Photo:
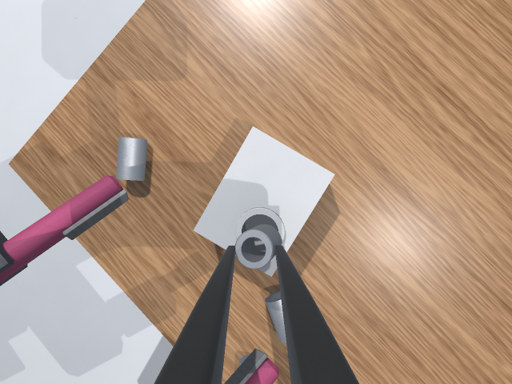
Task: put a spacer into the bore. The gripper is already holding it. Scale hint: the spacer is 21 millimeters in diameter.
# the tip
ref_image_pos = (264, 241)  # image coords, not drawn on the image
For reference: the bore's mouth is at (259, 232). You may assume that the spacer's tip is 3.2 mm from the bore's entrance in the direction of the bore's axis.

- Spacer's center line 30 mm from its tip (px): (254, 249)
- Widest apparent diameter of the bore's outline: 37 px
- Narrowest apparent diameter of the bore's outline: 36 px
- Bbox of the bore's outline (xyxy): [241, 214, 278, 250]
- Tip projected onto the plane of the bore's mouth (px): (264, 239)
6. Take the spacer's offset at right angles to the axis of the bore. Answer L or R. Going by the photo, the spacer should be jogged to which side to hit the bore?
L
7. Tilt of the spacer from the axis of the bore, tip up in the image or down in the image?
Down
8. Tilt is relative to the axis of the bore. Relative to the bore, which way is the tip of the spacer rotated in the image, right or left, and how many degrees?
Right, 9 degrees
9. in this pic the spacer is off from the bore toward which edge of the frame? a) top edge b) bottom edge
b
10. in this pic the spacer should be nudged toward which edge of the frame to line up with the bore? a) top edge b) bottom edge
a
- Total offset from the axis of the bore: 5.6 mm
